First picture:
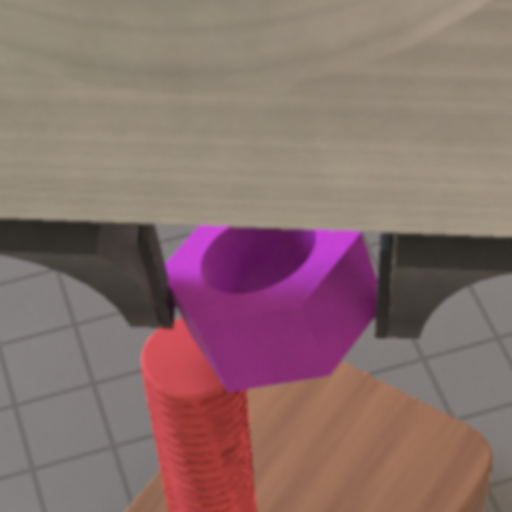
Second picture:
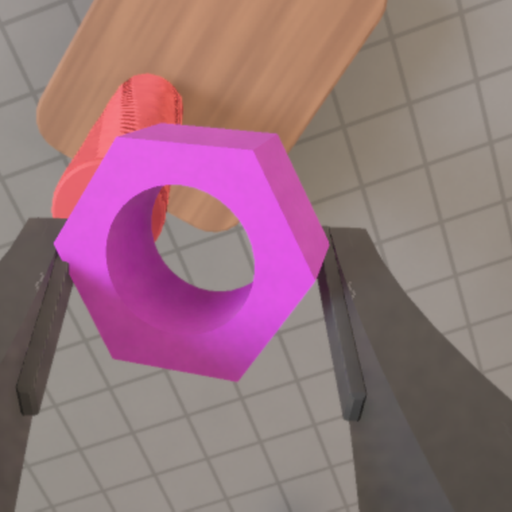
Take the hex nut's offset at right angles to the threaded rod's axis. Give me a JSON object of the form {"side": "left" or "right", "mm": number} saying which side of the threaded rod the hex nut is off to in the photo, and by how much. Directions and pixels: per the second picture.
{"side": "right", "mm": 13.9}

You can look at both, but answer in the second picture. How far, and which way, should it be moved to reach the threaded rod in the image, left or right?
13.9 mm left

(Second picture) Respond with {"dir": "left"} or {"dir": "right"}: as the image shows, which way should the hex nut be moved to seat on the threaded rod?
{"dir": "left"}

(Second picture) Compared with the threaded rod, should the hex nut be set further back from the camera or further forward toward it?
Further back

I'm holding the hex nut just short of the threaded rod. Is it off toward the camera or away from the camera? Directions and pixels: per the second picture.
It's off toward the camera.

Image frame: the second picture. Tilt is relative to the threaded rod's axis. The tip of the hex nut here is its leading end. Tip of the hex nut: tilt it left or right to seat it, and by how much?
Left by 18°

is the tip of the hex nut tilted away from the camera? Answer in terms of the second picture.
yes

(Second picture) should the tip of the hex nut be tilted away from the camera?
no

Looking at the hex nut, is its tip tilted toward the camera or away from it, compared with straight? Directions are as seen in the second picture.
away
